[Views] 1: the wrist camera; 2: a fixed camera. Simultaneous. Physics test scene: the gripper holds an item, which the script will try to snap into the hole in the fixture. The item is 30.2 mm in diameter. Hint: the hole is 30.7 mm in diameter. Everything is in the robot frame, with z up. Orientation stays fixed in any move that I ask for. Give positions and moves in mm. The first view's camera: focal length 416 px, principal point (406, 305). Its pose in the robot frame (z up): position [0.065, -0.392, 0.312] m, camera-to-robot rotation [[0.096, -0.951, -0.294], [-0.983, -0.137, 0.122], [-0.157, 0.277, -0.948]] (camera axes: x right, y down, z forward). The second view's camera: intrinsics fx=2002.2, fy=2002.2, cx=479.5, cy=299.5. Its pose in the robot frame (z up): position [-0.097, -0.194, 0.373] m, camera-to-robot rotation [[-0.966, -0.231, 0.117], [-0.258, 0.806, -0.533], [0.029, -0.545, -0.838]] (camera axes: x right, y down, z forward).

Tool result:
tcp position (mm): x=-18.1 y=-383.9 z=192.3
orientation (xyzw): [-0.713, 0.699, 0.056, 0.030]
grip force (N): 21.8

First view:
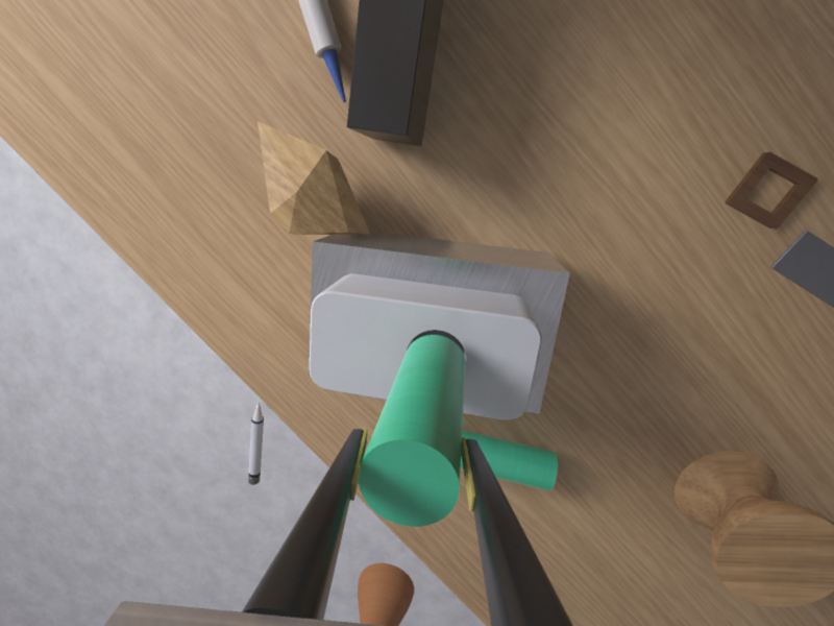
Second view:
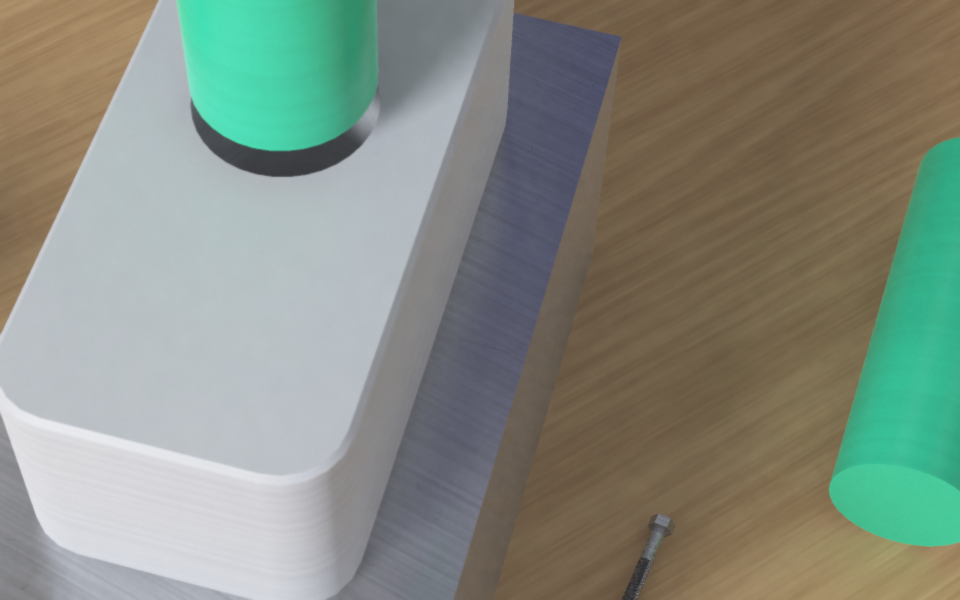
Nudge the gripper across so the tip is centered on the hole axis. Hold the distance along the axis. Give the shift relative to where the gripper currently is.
x=0.0 y=0.0 z=0.0
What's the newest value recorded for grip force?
21.8 N
